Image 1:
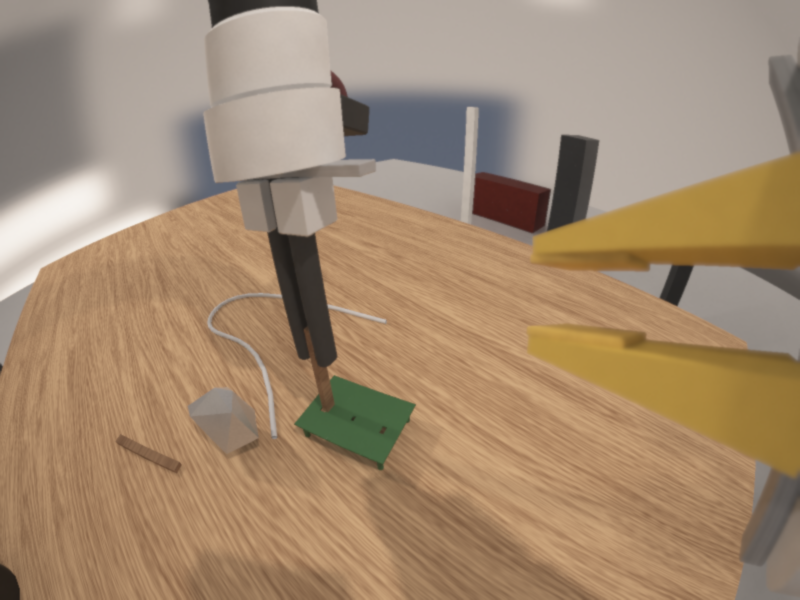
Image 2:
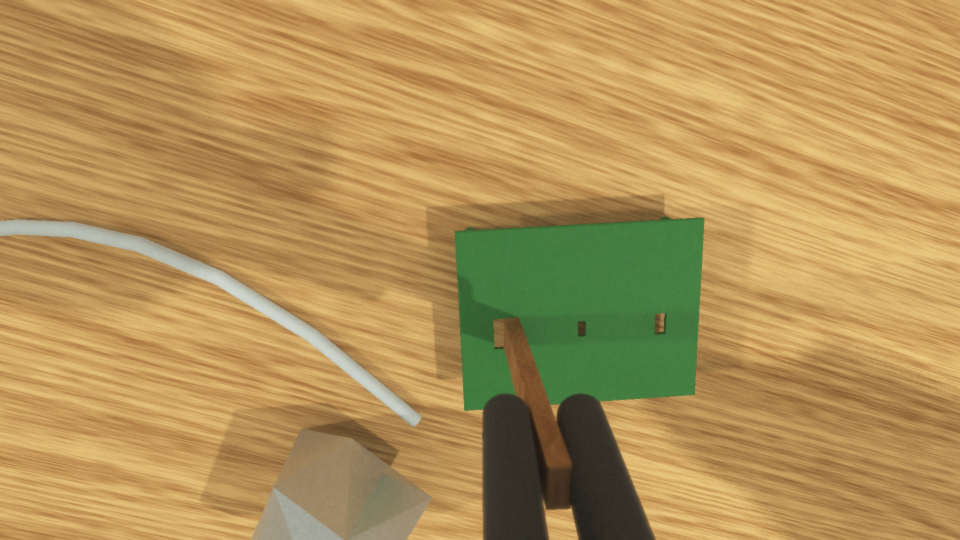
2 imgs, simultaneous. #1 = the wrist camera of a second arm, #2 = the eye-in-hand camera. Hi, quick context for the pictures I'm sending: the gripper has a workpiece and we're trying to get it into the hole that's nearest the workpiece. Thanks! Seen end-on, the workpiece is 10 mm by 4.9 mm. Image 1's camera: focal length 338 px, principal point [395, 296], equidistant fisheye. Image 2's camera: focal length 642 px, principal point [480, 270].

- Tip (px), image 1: [329, 407]
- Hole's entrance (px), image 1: [325, 406]
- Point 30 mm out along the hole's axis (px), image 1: [319, 382]
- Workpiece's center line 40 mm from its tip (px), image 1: [321, 374]
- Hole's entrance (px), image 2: [502, 334]
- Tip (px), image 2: [511, 331]
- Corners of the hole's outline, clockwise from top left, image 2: [493, 319], [509, 318], [510, 348], [494, 349]
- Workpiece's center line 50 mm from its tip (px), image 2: [533, 404]
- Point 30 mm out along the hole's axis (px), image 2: [512, 373]
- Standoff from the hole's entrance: 0.1 mm
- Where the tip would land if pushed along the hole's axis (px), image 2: [511, 331]
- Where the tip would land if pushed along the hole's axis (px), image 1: [329, 407]

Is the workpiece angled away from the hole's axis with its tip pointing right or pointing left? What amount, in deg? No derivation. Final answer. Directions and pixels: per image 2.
0°

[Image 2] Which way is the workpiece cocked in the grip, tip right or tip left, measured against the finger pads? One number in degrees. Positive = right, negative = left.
-4
